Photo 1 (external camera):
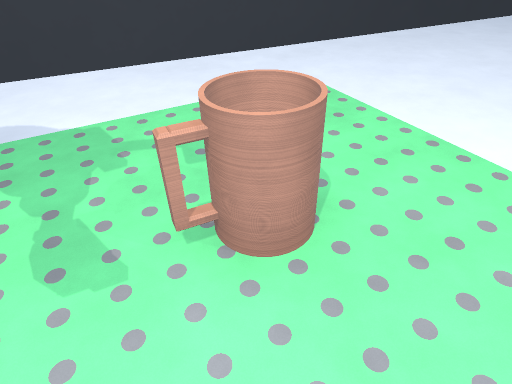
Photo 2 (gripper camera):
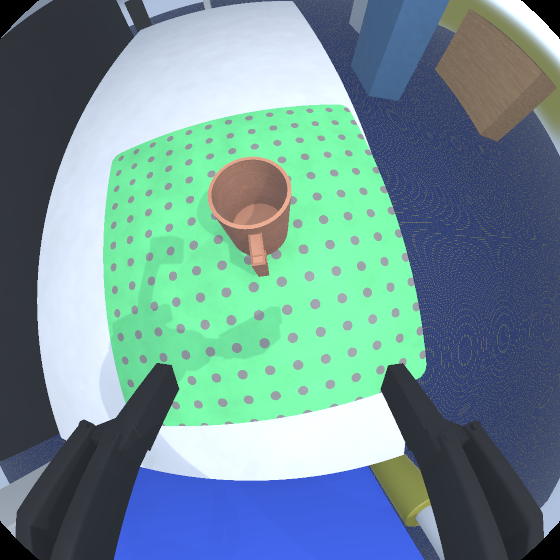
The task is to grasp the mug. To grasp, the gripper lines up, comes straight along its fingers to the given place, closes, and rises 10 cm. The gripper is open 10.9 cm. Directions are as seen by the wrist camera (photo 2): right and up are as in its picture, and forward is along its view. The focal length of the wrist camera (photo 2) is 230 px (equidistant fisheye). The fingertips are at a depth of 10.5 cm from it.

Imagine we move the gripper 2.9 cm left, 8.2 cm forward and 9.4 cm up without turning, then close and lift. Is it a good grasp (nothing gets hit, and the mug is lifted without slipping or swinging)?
No.

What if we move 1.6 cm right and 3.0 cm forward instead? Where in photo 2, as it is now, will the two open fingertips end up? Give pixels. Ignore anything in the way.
[218, 361] and [386, 357]

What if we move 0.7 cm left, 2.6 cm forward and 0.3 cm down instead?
[183, 364] and [355, 367]
